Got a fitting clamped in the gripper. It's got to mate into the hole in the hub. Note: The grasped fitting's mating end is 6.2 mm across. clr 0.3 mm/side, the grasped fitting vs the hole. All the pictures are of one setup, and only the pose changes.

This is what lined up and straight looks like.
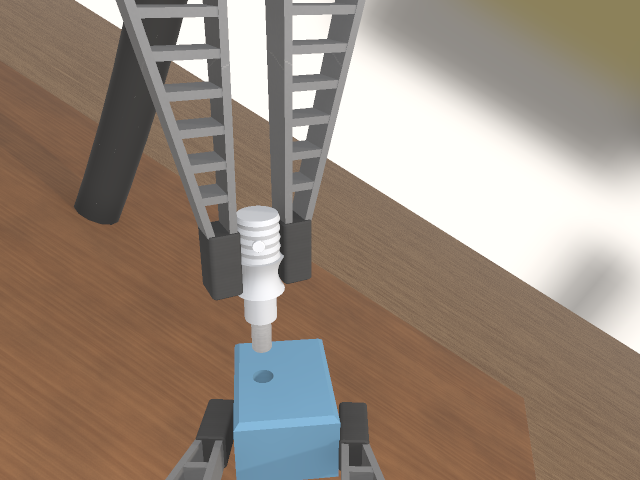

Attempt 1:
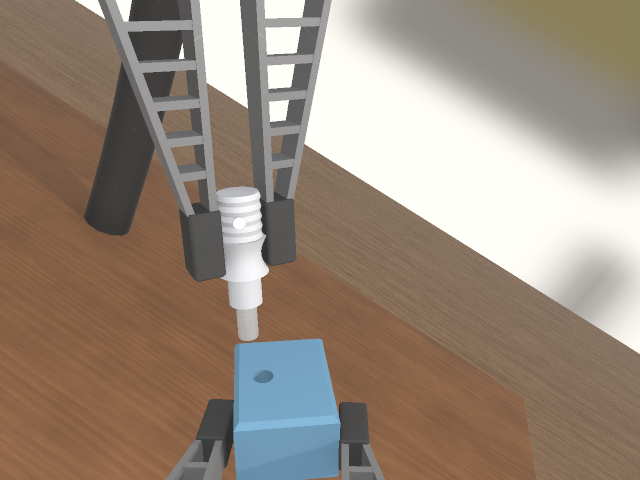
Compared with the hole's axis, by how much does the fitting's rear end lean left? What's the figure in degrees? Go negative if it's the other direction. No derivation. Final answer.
2
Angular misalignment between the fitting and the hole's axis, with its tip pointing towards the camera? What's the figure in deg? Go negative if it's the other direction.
6
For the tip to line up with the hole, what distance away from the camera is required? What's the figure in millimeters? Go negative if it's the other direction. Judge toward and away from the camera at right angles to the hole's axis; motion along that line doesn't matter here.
2.2
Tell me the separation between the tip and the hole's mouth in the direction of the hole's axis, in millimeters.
17.5 mm

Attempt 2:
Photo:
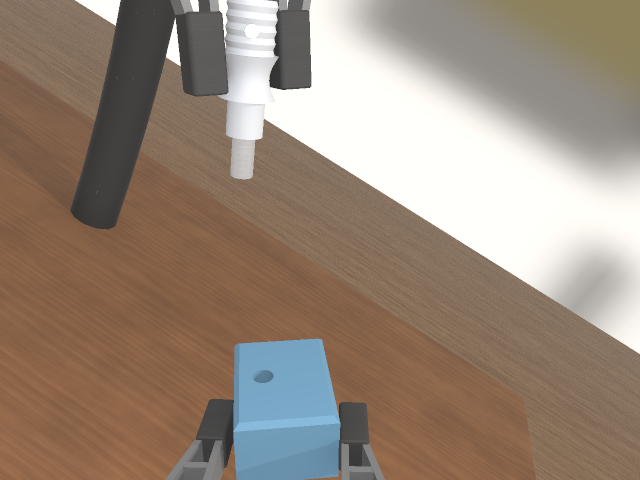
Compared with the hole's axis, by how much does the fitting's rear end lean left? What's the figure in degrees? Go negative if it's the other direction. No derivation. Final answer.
-6
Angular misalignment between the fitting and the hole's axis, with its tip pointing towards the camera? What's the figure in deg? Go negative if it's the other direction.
1
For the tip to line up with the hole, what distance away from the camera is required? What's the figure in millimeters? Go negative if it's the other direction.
-2.5
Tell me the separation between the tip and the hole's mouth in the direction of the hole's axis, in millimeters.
67.8 mm
